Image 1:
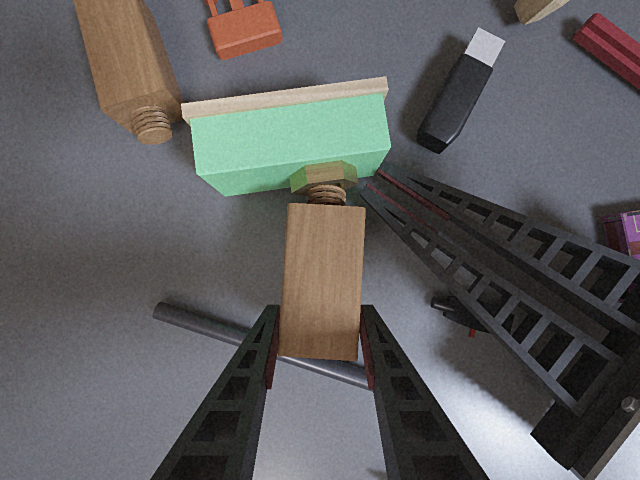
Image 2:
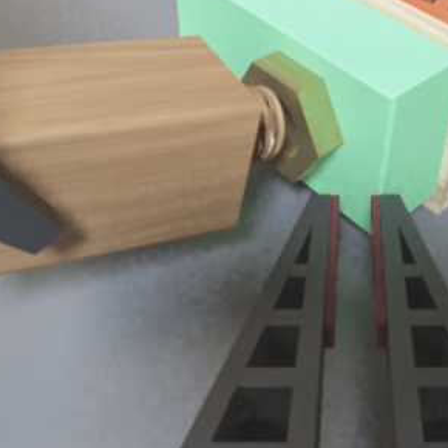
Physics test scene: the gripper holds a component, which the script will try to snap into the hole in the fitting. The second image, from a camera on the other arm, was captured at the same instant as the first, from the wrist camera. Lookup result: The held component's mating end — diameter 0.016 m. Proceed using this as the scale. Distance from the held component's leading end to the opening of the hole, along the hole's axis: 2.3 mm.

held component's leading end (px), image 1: (327, 192)
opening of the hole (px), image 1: (325, 188)
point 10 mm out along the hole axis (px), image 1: (328, 211)
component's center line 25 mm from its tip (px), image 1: (323, 250)
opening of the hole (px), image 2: (273, 123)
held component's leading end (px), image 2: (266, 122)
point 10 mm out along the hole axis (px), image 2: (235, 143)
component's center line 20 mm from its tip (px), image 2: (176, 134)
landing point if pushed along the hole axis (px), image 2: (274, 117)
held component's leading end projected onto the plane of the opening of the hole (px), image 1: (326, 187)
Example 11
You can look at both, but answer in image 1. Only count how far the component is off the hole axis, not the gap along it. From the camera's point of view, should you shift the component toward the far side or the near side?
The far side
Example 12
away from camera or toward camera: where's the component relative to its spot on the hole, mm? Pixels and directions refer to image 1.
toward camera, 2 mm
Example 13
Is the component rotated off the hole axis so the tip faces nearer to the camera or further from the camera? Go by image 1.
further
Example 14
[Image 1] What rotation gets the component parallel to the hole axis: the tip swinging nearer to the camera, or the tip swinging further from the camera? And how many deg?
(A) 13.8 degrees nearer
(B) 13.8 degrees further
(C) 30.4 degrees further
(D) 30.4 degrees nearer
A
